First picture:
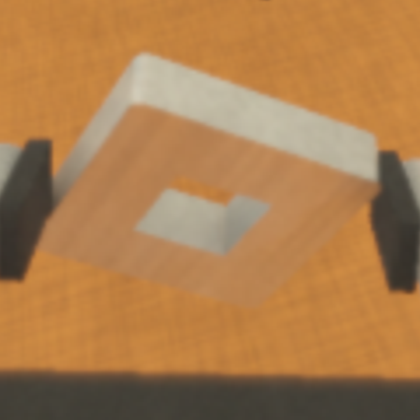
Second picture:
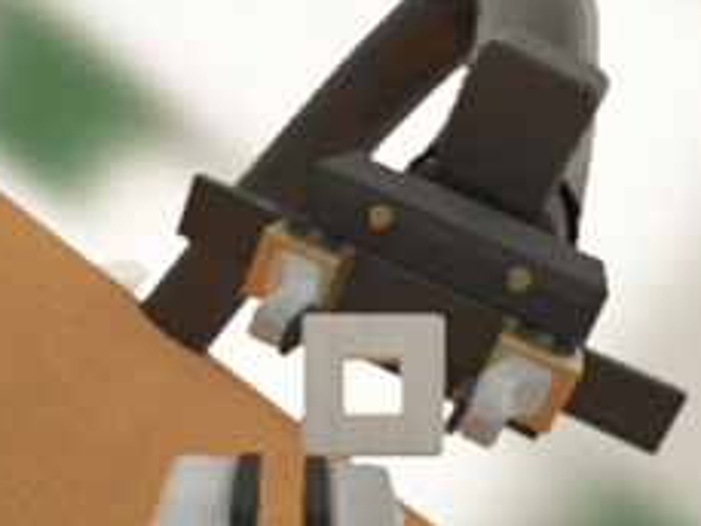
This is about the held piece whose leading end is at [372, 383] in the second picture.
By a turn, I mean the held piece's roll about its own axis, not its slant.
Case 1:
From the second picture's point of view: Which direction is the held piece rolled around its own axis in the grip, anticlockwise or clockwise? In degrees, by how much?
25 degrees anticlockwise
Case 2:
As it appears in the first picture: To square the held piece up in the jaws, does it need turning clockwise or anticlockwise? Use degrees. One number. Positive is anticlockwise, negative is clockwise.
+25
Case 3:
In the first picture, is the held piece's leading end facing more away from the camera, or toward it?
away
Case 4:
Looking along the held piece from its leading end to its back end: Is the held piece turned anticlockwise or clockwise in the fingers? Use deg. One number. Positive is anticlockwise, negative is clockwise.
+25
